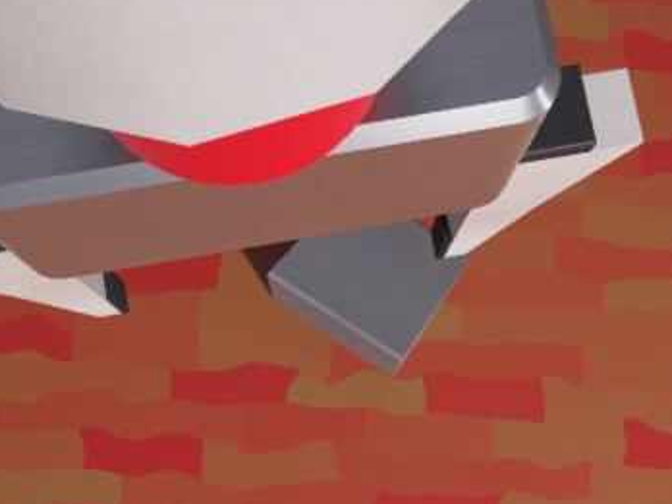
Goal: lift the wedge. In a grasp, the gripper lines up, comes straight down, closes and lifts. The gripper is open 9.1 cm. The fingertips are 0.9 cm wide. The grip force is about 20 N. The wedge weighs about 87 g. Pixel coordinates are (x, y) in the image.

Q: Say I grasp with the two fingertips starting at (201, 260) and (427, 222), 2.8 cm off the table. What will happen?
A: It slips out of the fingers as they lift.
